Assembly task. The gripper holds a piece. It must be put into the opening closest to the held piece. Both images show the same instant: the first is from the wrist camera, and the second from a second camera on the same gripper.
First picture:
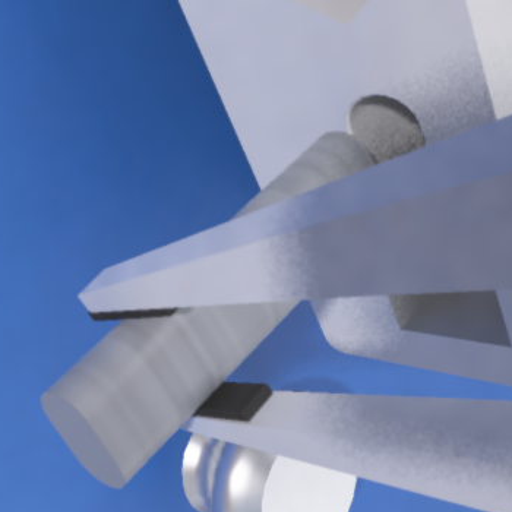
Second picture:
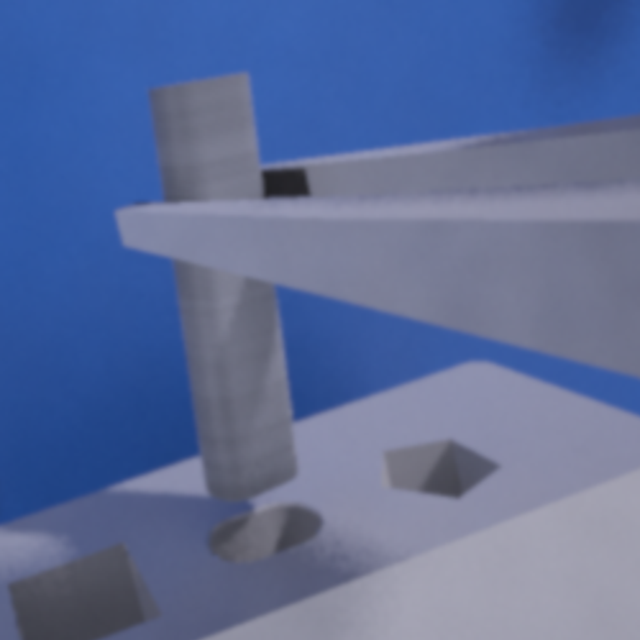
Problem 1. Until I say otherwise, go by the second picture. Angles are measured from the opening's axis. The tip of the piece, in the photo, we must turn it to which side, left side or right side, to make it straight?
right
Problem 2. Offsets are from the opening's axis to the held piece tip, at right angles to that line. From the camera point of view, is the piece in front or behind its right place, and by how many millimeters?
Behind, 1.3 mm
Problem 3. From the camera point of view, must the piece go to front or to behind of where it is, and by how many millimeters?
To front, 1.3 mm
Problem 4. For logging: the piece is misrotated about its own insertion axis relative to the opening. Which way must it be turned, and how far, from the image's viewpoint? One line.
clockwise 13 degrees
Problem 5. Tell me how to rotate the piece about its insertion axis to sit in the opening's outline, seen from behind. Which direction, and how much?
Clockwise, 13 degrees
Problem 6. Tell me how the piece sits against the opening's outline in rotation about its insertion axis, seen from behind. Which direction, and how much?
Counterclockwise, 13 degrees
